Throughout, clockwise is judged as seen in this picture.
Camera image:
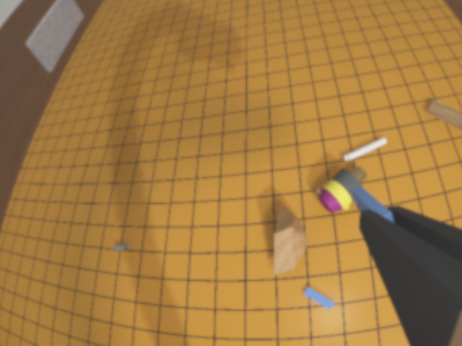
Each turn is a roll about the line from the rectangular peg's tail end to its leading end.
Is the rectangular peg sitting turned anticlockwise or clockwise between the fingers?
anticlockwise
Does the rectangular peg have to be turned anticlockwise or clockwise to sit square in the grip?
clockwise
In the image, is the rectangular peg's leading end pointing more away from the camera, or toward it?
away
